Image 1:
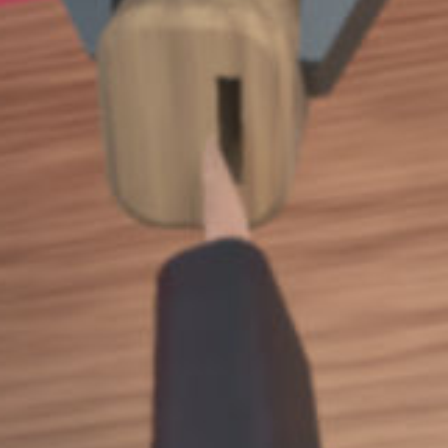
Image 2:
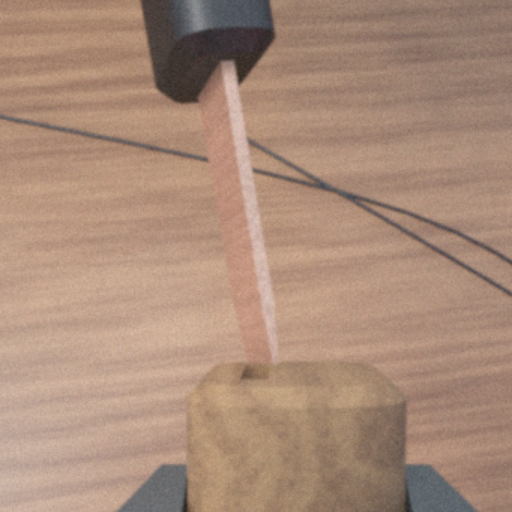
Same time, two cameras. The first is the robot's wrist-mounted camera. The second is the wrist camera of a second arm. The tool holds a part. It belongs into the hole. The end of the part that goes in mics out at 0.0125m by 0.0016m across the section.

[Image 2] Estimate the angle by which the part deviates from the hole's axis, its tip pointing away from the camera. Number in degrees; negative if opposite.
-1.2

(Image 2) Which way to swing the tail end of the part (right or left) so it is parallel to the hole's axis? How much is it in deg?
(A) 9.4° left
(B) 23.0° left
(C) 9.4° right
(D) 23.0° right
C

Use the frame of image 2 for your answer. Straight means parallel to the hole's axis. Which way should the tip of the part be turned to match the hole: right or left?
Left

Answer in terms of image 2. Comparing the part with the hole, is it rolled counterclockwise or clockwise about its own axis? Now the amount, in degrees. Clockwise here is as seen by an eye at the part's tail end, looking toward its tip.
19.4° counterclockwise

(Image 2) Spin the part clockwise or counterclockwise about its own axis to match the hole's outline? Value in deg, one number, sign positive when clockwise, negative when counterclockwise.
19.4

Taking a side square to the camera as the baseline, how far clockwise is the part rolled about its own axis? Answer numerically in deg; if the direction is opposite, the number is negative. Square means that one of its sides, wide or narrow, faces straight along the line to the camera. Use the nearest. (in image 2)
-17.1

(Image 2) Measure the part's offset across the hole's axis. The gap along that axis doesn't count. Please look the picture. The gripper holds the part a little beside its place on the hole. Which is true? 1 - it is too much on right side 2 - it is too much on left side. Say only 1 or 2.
1

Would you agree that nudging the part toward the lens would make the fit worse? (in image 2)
No

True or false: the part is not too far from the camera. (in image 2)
False
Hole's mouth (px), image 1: [230, 131]
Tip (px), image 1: [225, 173]
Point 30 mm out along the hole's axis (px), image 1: [193, 240]
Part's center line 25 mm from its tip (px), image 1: [231, 268]
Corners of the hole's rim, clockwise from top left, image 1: [216, 76], [241, 76], [244, 184], [219, 184]
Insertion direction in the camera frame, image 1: [0.13, -0.64, 0.76]
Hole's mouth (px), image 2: [255, 372]
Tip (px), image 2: [262, 362]
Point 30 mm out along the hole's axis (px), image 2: [255, 123]
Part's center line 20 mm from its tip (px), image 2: [236, 210]
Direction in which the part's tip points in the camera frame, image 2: [0.16, 0.98, 0.09]
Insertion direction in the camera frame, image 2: [0.00, 0.99, 0.10]
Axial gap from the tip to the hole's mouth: 1 mm
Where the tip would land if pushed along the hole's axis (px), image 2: [262, 367]
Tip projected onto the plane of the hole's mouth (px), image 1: [226, 171]

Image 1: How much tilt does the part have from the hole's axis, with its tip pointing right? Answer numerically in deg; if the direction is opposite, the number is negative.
-9.2

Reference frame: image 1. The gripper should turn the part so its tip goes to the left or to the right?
So the tip goes to the right.
